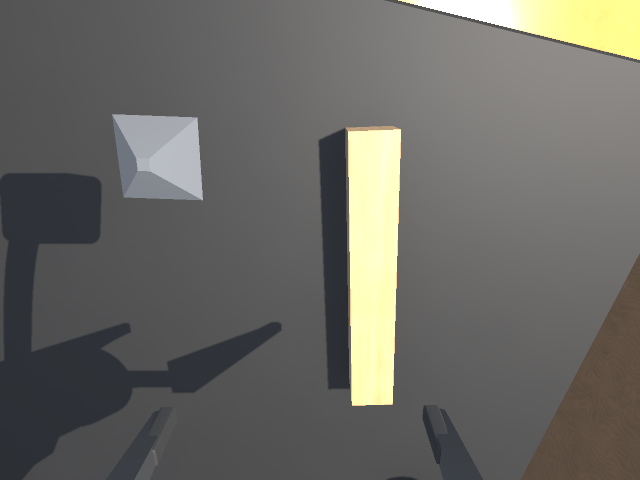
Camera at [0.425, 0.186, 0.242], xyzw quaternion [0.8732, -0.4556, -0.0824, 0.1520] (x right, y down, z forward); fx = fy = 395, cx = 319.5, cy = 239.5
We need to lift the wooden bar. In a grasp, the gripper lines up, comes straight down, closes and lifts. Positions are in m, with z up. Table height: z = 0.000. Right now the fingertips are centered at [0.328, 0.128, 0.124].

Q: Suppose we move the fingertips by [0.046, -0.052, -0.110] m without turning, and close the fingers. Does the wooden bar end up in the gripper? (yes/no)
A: yes

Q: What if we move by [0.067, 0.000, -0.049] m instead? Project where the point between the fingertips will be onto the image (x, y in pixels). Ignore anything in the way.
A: [389, 233]

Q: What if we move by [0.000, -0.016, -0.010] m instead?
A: [333, 412]
